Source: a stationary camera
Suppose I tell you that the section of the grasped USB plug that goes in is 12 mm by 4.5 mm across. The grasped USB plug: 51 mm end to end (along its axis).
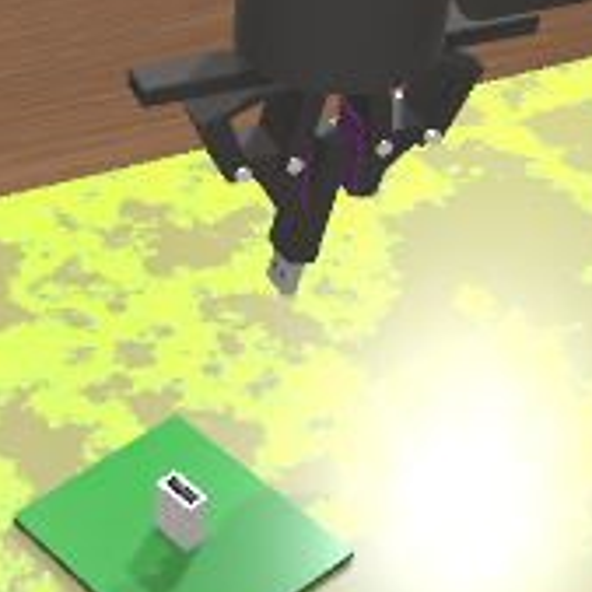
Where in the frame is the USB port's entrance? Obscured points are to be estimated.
(182, 490)

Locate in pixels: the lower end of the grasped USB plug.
(280, 285)

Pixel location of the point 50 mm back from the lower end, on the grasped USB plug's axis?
(326, 135)

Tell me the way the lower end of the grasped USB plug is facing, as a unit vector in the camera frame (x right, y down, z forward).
[-0.16, 0.86, 0.49]

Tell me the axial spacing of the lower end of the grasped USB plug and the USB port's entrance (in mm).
69.5 mm

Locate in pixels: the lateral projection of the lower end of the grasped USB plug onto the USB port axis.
(192, 328)

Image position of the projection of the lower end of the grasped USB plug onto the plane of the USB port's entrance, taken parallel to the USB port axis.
(262, 447)

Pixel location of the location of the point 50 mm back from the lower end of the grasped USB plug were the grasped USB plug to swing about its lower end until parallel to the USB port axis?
(294, 149)

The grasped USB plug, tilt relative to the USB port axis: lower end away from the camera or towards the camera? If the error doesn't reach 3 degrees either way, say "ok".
towards

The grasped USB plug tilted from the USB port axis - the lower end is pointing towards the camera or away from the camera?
towards

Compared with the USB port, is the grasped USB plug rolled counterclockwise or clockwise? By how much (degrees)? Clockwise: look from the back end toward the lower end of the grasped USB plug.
Can't tell exactly from this view: probably between 41 degrees clockwise and 10 degrees clockwise. I'd look again from closer, or from another side.

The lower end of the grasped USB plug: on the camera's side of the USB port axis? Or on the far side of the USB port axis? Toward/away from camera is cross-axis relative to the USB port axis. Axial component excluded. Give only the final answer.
far side

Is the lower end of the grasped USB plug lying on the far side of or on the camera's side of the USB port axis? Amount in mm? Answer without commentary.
far side, 22.8 mm

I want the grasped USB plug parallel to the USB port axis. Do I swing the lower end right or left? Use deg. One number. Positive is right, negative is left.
+10

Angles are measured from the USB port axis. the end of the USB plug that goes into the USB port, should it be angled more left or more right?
right

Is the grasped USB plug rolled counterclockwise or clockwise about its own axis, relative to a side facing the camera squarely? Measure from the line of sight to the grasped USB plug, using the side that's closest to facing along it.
counterclockwise
